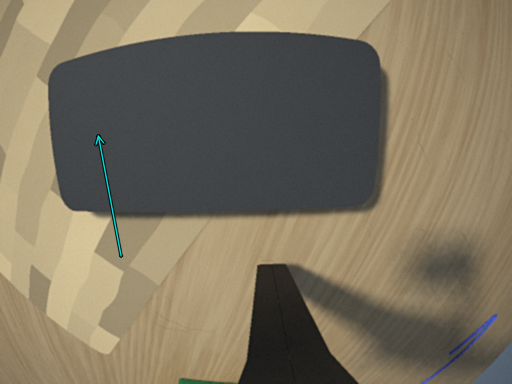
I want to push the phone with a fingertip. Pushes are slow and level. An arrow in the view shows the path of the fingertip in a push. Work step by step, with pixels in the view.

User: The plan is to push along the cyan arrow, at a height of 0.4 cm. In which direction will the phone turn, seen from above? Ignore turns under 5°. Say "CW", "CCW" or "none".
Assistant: Center of mass: (199, 123)
Path: (121, 256) to (98, 136)
Looking along the push, its line passes 4.5 cm left of the center of mass.
Pushing on the left turns it clockwise.
Answer: CW
